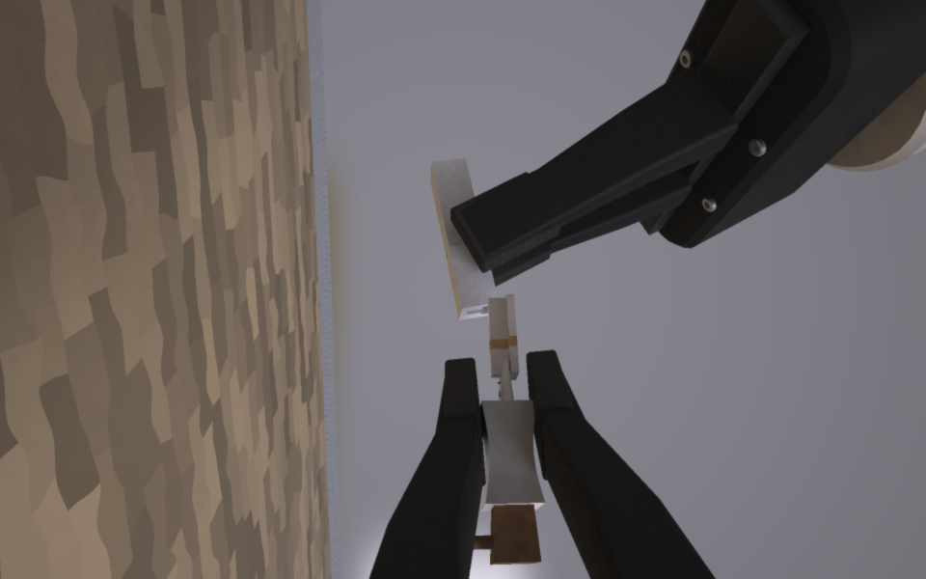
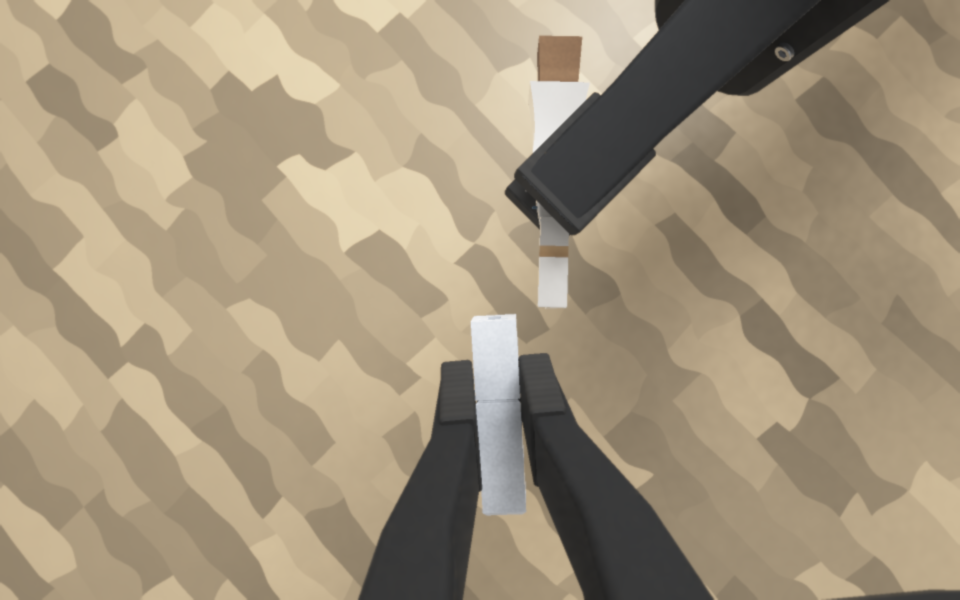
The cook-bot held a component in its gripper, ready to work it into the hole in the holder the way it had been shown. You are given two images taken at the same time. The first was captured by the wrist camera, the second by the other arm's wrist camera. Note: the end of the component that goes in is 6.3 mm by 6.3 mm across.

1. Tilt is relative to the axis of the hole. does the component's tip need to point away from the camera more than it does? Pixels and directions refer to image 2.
yes

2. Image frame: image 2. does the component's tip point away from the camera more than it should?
no

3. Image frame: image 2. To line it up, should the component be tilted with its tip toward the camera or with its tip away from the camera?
Tilt it 10° with its tip away from the camera.

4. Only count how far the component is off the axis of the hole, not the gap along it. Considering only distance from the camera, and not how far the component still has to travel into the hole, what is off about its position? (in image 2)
It is too close to the camera

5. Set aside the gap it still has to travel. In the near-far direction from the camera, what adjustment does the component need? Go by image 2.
Move it farther from the camera.

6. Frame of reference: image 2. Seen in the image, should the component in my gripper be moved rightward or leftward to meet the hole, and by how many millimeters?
Leftward, 13.1 mm

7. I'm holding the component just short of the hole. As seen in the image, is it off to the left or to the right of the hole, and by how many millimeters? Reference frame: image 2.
To the right, 13.1 mm

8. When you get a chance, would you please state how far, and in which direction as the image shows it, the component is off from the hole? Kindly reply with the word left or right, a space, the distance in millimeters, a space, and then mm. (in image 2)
right 13.1 mm

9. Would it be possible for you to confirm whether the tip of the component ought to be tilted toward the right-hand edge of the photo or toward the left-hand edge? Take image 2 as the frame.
It ought to be tilted toward the right-hand edge.

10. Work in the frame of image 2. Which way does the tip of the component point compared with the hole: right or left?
Left
